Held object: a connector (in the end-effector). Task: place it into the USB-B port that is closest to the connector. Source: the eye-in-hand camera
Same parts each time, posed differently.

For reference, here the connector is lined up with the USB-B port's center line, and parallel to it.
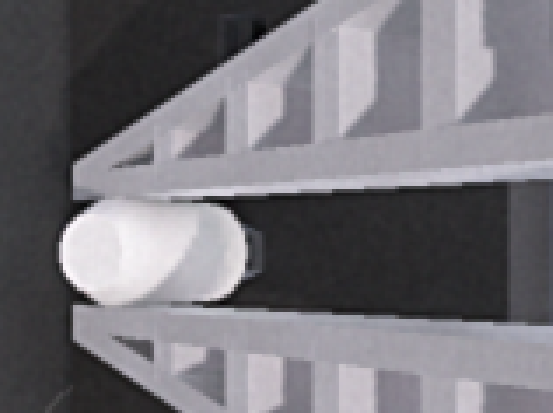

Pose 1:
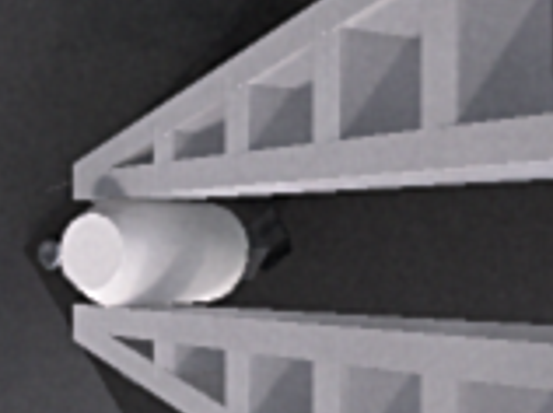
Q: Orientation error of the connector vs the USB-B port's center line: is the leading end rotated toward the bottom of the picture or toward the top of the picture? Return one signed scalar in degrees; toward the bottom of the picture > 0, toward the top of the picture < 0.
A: 0
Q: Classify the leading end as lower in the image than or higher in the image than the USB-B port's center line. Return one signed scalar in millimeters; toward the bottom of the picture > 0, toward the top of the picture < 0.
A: +1.4
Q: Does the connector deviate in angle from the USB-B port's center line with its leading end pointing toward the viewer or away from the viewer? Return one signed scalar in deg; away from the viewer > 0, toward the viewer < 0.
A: +4
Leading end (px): [241, 252]
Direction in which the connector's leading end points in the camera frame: [0.55, 0.00, 0.83]

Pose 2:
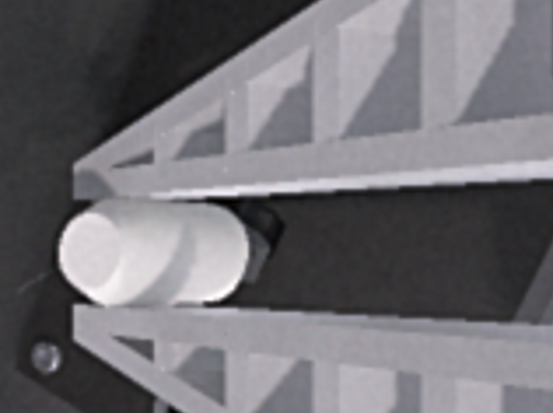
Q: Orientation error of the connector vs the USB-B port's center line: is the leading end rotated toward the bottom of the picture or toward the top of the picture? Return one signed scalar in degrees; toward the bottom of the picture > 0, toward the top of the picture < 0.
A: +1
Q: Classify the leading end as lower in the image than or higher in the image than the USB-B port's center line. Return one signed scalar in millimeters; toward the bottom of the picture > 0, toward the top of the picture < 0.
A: +3.3
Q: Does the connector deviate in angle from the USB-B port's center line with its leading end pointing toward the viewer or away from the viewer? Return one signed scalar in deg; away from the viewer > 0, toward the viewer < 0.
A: -2
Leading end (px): [243, 253]
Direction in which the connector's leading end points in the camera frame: [0.56, 0.01, 0.83]

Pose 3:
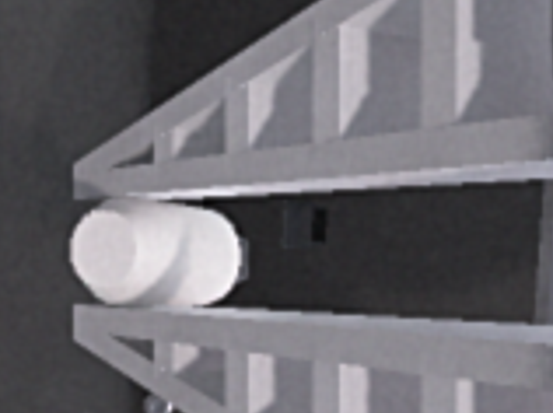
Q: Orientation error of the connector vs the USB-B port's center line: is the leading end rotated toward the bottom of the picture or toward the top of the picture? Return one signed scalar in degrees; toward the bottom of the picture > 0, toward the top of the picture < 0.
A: +2
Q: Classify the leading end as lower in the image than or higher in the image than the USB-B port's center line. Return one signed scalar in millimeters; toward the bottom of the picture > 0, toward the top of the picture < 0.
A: +5.7
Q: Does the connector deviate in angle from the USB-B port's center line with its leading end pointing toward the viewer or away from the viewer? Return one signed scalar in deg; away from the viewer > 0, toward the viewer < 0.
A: -1
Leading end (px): [226, 259]
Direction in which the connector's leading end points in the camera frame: [0.47, 0.04, 0.88]
